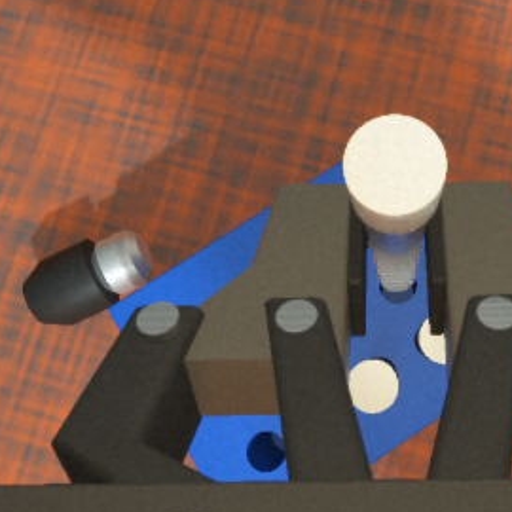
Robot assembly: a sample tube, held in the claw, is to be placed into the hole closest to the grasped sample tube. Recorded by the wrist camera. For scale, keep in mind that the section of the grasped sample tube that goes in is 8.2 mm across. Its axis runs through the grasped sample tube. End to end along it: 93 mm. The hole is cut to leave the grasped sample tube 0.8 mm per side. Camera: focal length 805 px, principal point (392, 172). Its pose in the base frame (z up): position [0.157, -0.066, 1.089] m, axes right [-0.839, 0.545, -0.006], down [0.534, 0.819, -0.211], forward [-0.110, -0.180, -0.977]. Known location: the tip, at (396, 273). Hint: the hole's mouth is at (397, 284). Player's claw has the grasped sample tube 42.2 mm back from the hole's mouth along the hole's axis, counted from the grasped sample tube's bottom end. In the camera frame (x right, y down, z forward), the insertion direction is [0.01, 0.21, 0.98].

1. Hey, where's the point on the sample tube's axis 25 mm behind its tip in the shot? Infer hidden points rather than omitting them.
(396, 257)
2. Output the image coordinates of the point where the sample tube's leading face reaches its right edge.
(414, 273)
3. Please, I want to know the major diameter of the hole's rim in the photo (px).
38
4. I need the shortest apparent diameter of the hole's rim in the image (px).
38
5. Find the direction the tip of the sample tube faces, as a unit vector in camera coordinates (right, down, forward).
[0.01, 0.23, 0.97]
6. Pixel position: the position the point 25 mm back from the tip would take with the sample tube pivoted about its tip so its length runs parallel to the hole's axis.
(396, 260)
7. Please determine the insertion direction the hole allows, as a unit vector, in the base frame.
[0.00, 0.00, -1.00]
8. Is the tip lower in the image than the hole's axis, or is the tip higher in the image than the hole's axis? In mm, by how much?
1 mm lower
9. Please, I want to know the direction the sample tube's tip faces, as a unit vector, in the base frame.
[0.01, 0.02, -1.00]
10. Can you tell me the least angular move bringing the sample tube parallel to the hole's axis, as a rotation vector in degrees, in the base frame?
[-1, 1, 0]
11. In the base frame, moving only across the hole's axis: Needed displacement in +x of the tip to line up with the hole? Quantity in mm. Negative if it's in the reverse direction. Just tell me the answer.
-1
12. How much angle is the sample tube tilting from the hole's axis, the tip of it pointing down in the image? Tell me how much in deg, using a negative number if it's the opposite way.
1
